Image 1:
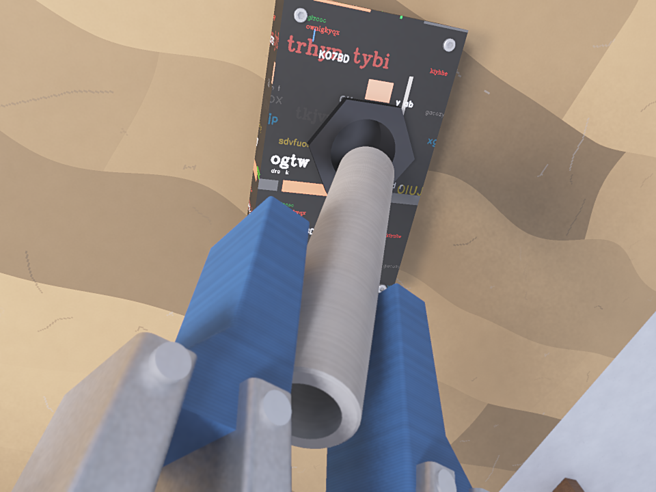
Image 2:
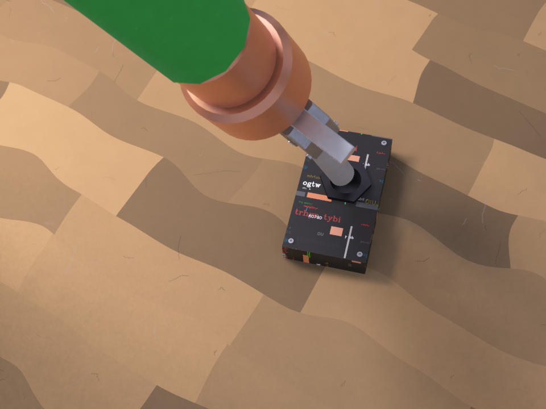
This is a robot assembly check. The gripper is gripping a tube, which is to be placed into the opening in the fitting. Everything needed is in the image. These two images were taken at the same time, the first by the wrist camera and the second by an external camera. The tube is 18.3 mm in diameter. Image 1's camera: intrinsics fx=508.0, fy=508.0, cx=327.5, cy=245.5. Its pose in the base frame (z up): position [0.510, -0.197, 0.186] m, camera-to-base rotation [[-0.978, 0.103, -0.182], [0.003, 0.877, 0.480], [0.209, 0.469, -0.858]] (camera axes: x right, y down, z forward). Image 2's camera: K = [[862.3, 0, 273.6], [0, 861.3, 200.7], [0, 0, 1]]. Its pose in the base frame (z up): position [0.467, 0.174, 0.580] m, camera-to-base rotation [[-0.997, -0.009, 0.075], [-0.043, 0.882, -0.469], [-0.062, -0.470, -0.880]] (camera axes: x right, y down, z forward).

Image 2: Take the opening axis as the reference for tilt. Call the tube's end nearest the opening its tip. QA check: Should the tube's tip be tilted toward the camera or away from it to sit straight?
The tip should be tilted 2° toward the camera.
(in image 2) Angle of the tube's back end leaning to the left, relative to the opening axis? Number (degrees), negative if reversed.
21
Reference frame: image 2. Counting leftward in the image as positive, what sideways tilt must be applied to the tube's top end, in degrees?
-21°
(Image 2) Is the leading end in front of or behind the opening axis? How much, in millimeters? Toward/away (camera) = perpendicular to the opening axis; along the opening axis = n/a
In front, 3 mm
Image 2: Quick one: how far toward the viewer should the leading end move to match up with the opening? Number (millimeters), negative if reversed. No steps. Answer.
-3
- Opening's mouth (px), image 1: (363, 152)
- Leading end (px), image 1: (366, 173)
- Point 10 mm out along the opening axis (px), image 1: (371, 162)
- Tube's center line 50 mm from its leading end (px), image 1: (345, 251)
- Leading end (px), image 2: (342, 174)
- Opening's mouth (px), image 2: (345, 179)
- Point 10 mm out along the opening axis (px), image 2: (345, 172)
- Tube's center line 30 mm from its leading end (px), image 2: (326, 155)
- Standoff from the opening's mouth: 12 mm
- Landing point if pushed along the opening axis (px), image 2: (342, 182)
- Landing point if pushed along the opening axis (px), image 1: (356, 161)
